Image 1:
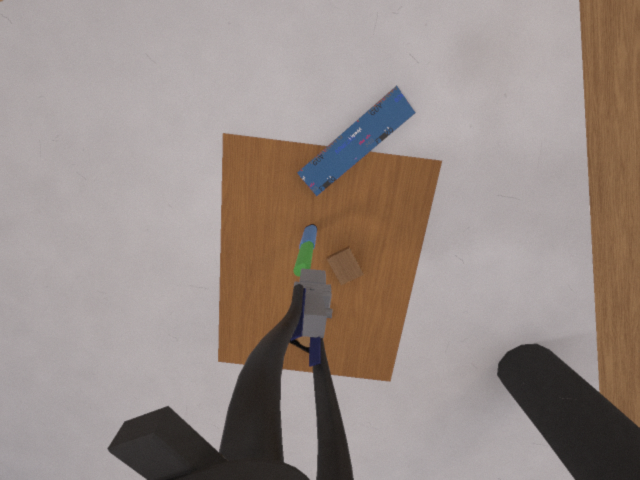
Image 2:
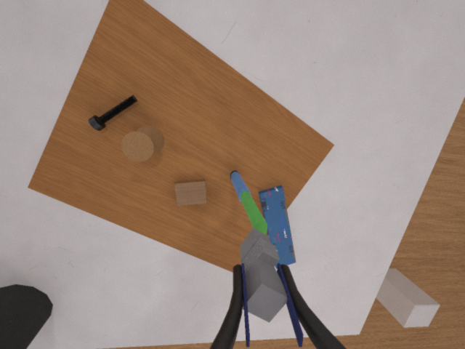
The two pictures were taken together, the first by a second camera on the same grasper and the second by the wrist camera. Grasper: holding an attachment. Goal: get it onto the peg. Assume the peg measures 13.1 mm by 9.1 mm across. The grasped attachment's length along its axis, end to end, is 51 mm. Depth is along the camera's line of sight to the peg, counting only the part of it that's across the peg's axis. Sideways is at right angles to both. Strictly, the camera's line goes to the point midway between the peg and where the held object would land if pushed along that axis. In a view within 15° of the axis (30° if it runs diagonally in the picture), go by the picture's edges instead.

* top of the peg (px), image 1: [301, 270]
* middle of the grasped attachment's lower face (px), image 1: [312, 277]
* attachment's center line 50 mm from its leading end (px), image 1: [310, 325]
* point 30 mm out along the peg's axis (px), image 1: [297, 287]
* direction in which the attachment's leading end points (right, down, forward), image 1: [0.00, -0.42, 0.91]
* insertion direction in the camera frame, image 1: [0.02, -0.28, 0.96]
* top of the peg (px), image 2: [261, 228]
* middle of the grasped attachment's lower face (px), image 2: [254, 241]
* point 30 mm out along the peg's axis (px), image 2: [275, 256]
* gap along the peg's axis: 6.0 mm
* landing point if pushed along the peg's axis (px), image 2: [252, 236]
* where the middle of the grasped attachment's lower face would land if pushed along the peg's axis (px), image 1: [312, 274]
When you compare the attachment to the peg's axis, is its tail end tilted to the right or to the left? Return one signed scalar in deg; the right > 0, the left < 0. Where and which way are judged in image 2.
-7
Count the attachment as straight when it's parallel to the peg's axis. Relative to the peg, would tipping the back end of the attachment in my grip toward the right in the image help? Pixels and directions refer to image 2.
Yes
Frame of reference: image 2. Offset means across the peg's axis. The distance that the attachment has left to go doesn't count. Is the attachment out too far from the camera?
Yes
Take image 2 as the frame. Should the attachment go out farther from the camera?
No
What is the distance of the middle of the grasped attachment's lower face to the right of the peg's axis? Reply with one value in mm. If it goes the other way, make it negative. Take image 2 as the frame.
-8.5
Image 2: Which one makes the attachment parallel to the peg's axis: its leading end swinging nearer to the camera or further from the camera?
nearer
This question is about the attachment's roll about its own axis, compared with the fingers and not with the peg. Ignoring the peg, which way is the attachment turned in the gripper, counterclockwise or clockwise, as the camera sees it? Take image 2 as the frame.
It's turned clockwise in the gripper.
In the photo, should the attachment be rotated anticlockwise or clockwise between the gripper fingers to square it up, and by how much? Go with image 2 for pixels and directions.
It should be rotated 32° anticlockwise between the fingers.
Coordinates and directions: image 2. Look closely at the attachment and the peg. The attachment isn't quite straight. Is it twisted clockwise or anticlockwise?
clockwise
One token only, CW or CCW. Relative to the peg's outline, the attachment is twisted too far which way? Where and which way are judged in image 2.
CW
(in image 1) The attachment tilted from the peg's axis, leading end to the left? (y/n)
yes
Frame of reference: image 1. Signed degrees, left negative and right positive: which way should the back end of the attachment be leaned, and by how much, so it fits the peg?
-3°
